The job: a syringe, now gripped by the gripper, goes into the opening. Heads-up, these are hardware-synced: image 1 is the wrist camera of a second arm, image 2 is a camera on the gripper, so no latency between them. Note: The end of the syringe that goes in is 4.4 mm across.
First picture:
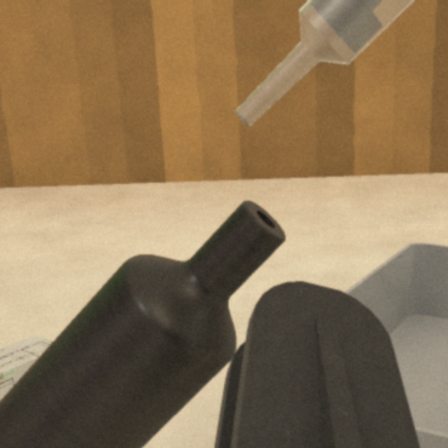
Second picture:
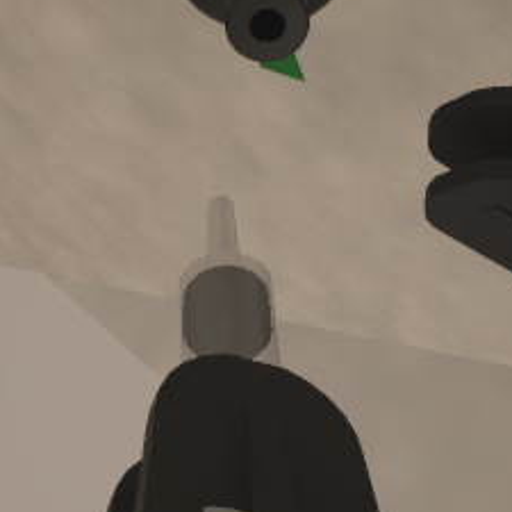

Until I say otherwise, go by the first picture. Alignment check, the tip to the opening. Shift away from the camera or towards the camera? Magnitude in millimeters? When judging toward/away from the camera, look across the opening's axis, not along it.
13 mm away
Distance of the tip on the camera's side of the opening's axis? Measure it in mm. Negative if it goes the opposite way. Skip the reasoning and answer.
13
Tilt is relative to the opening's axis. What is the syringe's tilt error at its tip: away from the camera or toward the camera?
The tip is off by 2° toward the camera.
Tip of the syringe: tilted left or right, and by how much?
Left by 3°
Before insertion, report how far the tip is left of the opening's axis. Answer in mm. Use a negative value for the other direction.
15
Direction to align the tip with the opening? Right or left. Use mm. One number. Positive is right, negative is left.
15
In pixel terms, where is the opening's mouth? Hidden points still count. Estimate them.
[265, 219]
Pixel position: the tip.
[242, 118]
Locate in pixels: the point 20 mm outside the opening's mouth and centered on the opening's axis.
[337, 144]
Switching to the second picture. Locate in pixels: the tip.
[220, 206]
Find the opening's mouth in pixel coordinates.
[267, 25]
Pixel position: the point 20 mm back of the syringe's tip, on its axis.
[225, 296]
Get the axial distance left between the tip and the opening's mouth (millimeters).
14
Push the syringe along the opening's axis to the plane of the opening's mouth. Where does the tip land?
[220, 149]
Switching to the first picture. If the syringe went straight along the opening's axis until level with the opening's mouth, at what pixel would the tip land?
[191, 175]
